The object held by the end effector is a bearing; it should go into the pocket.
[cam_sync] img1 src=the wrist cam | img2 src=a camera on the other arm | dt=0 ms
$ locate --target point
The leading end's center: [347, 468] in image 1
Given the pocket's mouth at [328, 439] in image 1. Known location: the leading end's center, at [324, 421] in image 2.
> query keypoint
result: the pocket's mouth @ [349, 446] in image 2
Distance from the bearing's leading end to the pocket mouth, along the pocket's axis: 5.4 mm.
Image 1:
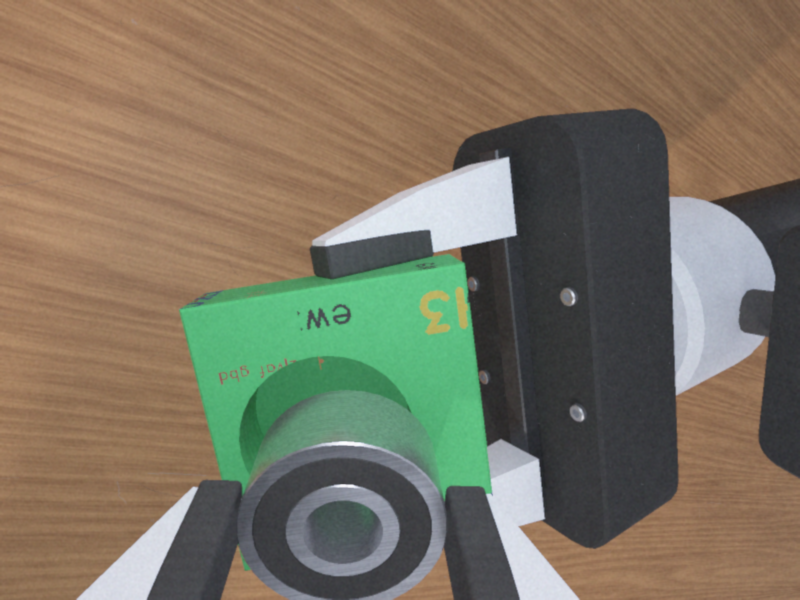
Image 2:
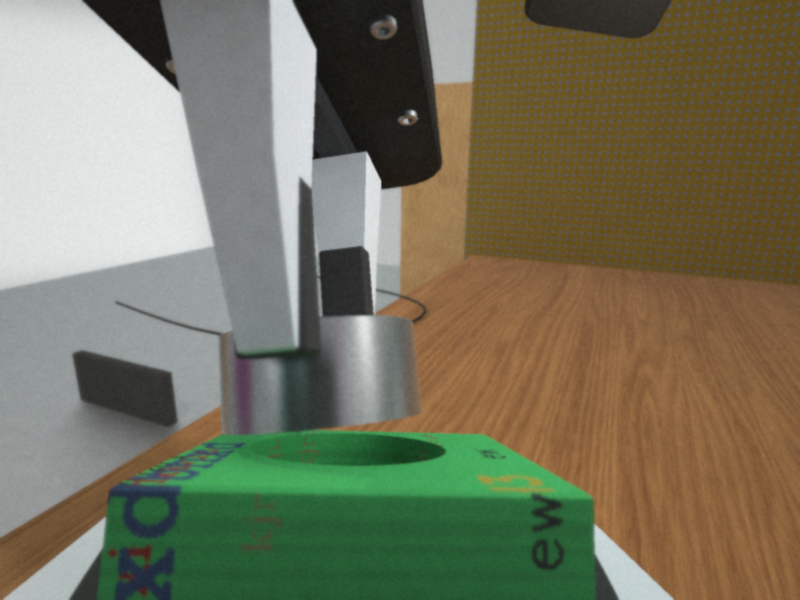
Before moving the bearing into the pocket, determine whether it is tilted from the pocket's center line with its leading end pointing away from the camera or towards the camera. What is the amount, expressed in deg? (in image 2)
towards, 3°

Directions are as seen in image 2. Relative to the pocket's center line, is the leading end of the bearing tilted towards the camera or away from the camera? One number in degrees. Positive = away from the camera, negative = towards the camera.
-3

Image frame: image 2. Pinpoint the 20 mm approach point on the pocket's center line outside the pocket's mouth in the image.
[354, 351]

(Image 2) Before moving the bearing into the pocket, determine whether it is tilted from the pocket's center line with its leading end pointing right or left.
right

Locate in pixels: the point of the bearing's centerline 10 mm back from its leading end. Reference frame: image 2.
[321, 372]

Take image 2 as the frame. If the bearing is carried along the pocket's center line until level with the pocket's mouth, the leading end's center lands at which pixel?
[323, 448]

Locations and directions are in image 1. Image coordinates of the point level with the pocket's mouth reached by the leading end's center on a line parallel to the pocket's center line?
[348, 456]

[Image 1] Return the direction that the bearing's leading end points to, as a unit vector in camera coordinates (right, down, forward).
[-0.05, -0.33, 0.94]

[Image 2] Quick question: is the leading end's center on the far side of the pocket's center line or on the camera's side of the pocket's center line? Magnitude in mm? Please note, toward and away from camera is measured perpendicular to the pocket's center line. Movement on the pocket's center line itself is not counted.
camera's side, 4 mm

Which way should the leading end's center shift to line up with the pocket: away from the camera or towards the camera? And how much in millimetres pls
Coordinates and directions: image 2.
away, 4 mm

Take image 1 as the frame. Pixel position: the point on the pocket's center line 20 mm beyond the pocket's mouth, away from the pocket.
[321, 488]

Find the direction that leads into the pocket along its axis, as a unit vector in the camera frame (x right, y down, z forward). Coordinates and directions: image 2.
[-0.03, 0.99, -0.13]

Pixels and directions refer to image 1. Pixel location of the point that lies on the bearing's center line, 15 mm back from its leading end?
[344, 517]

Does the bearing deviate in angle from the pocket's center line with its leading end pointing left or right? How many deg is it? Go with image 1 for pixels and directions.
right, 1°

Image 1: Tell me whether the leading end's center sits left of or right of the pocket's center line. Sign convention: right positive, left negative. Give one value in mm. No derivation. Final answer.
5
